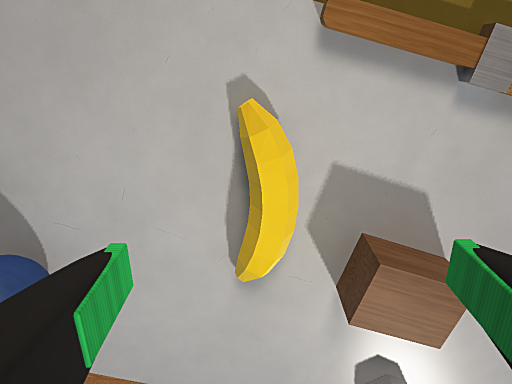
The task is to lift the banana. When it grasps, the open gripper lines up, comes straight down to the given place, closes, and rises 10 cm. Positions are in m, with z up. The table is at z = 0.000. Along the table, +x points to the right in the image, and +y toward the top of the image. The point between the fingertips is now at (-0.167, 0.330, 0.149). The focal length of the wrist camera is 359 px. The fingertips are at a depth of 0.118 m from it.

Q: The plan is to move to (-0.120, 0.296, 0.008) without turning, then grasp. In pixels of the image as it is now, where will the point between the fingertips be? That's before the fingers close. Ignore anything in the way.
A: (336, 197)

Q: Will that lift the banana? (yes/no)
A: no
